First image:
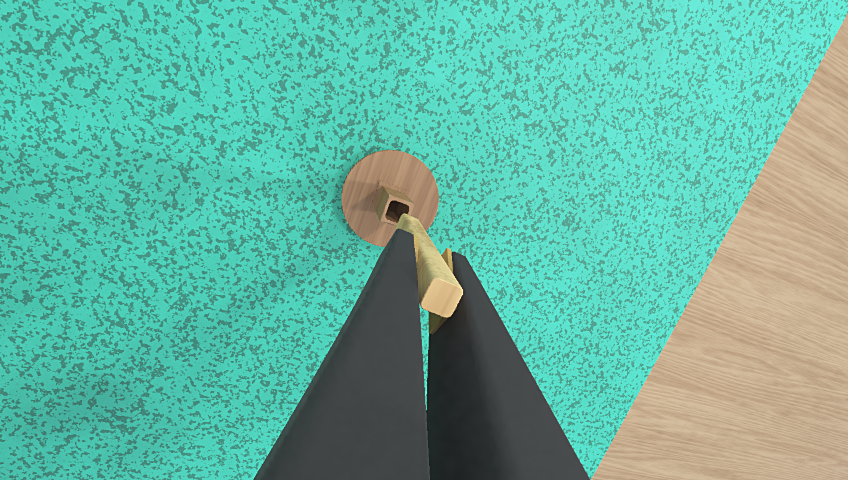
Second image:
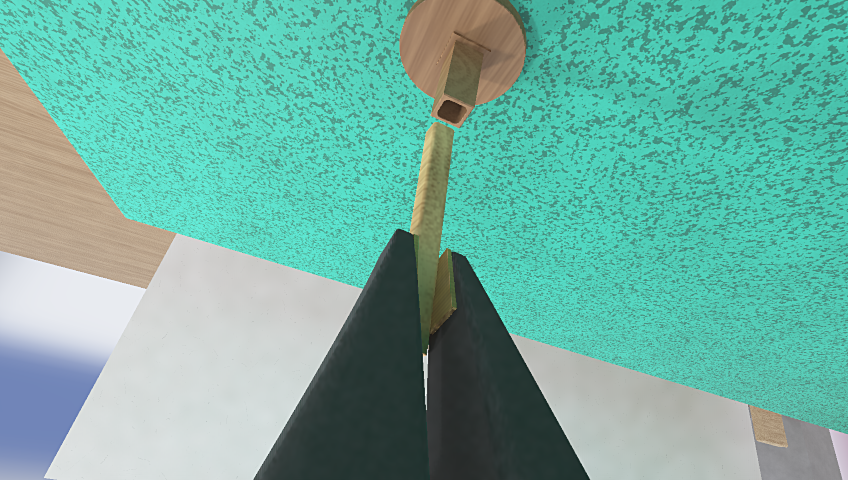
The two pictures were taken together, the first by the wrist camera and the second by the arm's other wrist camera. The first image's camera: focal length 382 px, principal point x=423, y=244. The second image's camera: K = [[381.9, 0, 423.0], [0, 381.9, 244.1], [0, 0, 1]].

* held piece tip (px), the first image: x=407, y=225
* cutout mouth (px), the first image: x=397, y=212
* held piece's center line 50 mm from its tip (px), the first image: x=425, y=264
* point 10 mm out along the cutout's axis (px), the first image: x=400, y=217
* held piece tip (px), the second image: x=440, y=132
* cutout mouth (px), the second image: x=451, y=112
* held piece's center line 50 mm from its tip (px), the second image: x=420, y=267
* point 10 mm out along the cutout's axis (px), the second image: x=447, y=133
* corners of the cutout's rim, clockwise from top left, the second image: x=445, y=98, x=468, y=109, x=457, y=125, x=435, y=115
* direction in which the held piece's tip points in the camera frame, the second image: [0.13, -0.89, 0.44]
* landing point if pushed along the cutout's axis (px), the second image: x=445, y=105
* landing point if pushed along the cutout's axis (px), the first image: x=402, y=218
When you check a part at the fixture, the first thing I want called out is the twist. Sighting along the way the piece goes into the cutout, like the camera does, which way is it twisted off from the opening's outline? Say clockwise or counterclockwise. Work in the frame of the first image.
clockwise
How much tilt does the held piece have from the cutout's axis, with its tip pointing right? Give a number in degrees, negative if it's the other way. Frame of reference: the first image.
3
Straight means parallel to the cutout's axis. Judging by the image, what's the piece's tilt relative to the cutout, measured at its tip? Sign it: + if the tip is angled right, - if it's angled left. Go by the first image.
3°
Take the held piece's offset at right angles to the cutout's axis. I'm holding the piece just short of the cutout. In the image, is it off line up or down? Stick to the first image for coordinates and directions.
down
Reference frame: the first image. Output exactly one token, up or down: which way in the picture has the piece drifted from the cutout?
down
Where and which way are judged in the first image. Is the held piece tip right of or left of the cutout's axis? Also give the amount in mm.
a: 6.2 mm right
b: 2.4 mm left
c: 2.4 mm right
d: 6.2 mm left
c
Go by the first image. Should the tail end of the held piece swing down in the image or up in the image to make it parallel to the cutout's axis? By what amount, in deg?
down, 1 deg
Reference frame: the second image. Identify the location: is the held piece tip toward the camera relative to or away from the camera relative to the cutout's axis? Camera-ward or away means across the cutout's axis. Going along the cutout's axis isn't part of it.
toward
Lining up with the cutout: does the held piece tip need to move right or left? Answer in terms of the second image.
right
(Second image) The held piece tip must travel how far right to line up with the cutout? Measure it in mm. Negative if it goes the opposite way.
2.6
